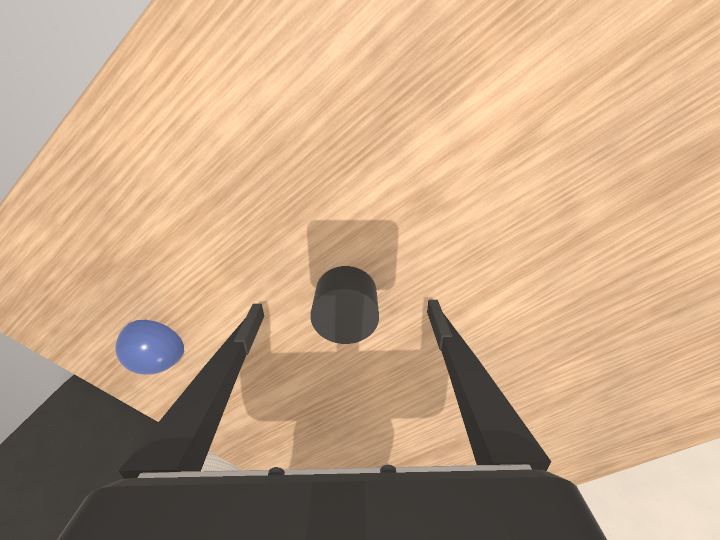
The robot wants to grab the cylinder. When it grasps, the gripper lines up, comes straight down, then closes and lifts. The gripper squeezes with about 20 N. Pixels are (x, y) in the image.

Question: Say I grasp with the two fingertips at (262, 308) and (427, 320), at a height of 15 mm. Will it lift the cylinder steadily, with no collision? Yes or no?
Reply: Yes
